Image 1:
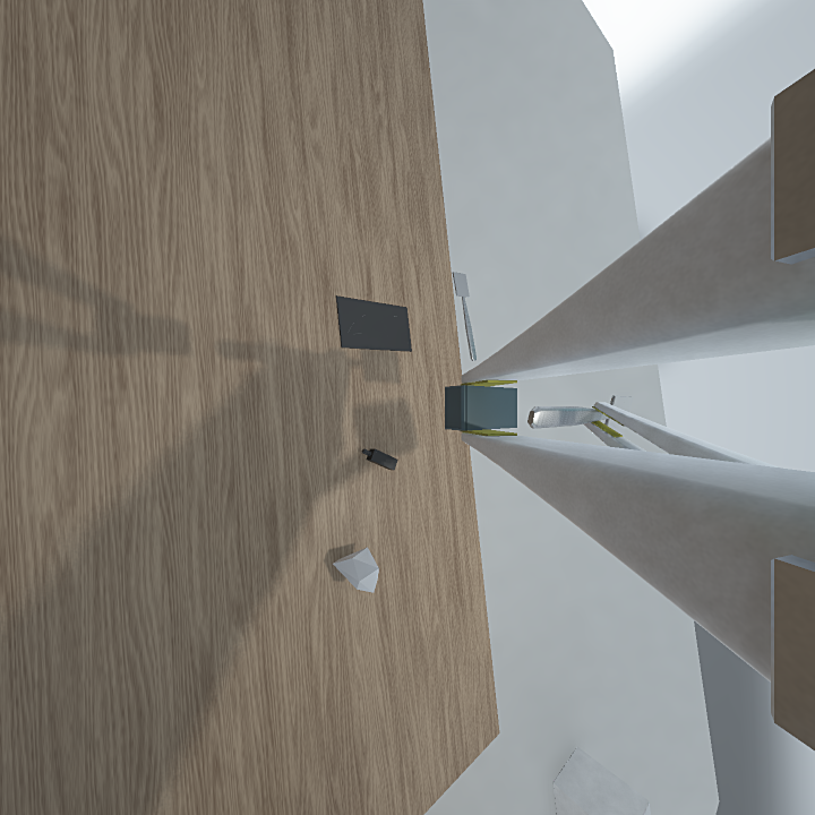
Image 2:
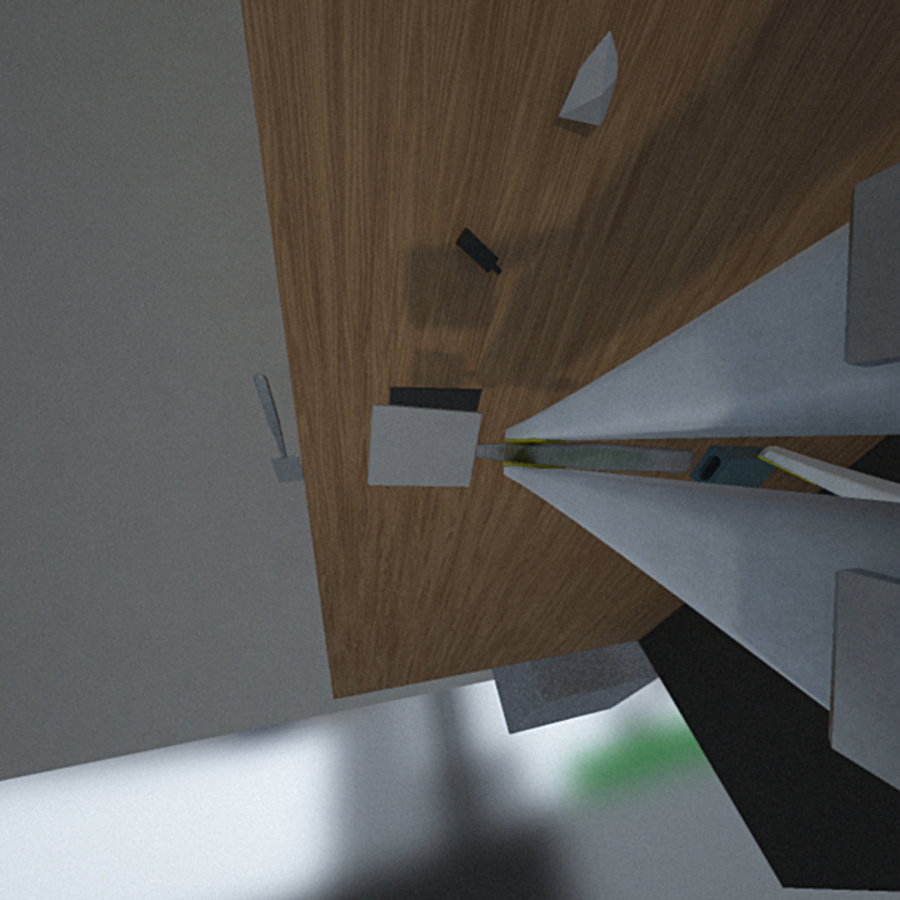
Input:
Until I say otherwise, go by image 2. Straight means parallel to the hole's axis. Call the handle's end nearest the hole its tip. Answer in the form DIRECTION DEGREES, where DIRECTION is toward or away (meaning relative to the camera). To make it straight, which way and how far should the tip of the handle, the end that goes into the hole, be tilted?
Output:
away 2.2
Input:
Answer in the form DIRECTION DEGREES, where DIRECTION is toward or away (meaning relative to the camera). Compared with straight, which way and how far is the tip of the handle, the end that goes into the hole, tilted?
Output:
toward 2.2
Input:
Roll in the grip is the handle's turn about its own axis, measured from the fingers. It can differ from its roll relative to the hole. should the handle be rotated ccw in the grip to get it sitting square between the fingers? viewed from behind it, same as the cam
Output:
yes
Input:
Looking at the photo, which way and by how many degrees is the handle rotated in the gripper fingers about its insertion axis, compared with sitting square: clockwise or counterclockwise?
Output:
clockwise, 19.7°
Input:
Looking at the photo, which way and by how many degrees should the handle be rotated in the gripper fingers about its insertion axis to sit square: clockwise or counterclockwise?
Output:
counterclockwise, 19.7°
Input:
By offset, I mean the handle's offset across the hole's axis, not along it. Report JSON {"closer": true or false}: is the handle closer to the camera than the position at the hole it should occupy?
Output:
{"closer": true}
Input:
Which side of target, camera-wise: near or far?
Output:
Near.
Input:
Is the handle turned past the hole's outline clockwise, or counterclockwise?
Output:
counterclockwise
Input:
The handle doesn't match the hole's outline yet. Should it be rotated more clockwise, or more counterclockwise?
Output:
It should be rotated more clockwise.
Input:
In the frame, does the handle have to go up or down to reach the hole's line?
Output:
It has to go down in the frame.
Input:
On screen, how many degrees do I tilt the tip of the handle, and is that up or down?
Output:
1.8°, up
